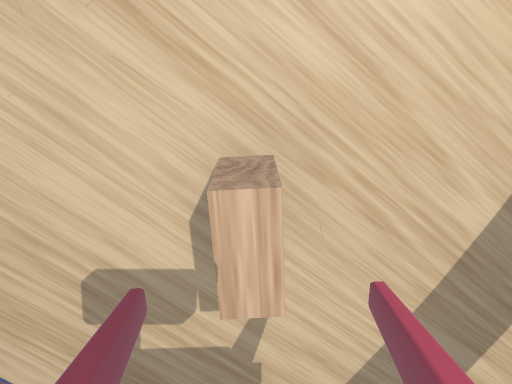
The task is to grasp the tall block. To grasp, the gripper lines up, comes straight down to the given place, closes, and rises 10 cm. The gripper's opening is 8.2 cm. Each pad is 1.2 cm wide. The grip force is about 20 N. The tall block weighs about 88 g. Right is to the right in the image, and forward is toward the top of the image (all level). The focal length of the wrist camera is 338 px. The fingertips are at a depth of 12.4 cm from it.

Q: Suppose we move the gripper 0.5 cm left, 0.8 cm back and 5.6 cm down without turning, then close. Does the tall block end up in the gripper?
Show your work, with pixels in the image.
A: Open fingertips: (169, 245) and (324, 241)
Their height above the table: 4.4 cm
Way in: clear.
The fingers overlap it by 1.9 cm from their tips.
Width at the pads: 3.3 cm
Once gripped, the pads press on it head-on.
Weight: about 88 g
Center of mass: (249, 229), 0.2 cm horizontally from the middle of where it's gripped
The pads can hold that.
Answer: Yes.

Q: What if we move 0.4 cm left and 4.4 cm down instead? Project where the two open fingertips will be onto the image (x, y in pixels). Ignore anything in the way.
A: (164, 243) and (332, 238)

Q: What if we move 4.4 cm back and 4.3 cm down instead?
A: (178, 318) and (333, 313)
